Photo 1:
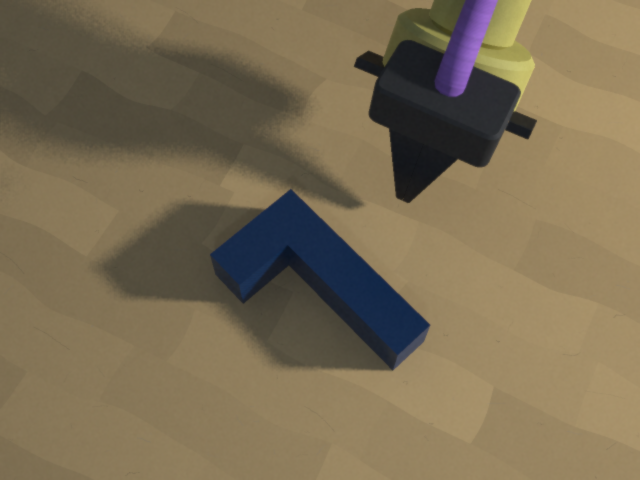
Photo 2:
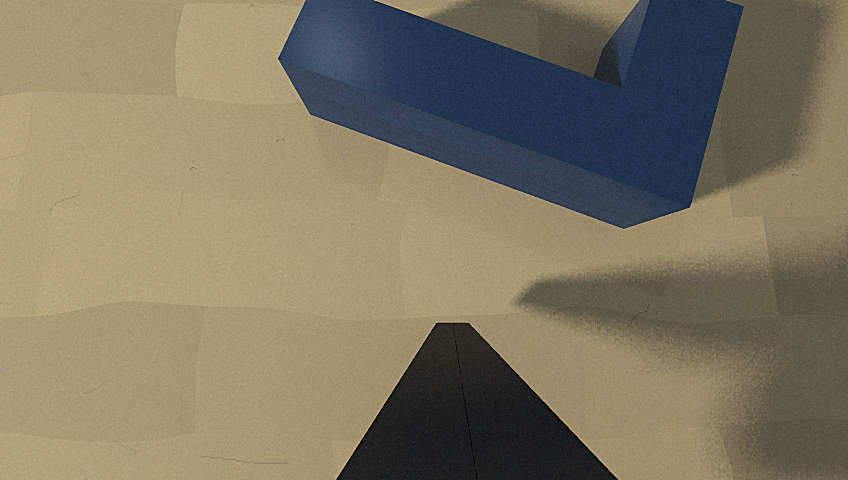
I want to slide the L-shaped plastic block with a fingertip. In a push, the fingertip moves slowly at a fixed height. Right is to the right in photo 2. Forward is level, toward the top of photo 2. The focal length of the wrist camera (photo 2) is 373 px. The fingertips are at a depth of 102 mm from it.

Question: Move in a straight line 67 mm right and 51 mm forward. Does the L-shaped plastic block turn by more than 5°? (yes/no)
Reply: yes

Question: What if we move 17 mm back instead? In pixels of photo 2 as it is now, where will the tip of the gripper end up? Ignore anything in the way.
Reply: [452, 394]
